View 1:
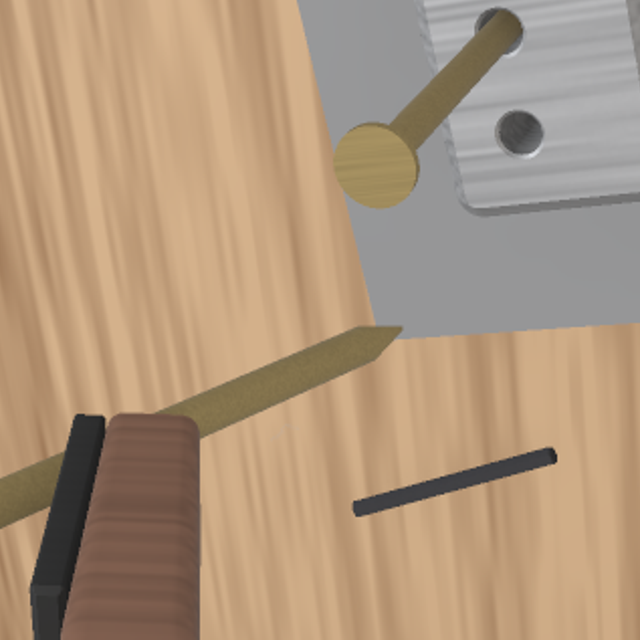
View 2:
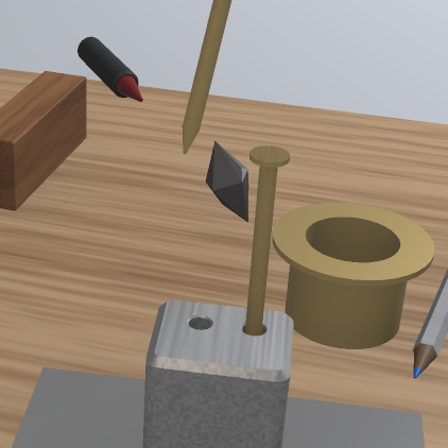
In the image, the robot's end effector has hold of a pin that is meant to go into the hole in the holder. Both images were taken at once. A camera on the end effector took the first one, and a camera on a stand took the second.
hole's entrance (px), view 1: (519, 134)
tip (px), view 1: (401, 328)
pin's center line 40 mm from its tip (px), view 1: (80, 468)
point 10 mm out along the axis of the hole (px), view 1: (494, 167)
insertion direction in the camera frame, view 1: [0.36, -0.46, 0.81]
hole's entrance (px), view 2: (199, 322)
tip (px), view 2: (184, 154)
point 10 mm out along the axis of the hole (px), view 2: (202, 282)
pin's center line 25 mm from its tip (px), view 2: (215, 28)
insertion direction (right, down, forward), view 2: [0.00, 0.87, 0.49]
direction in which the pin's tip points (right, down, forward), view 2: [-0.22, 0.95, 0.21]
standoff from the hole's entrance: 38 mm
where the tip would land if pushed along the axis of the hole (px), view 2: (176, 314)
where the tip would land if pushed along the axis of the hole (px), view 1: (509, 182)
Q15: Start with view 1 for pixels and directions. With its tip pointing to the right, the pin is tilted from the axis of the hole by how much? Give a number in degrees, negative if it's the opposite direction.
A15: 20
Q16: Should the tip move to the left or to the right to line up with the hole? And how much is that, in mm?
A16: right, 1 mm
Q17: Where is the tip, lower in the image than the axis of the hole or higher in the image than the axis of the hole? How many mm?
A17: lower, 6 mm
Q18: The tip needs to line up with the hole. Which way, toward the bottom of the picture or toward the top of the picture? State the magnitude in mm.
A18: up, 6 mm
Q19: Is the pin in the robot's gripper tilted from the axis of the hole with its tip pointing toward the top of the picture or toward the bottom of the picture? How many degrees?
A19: down, 4°
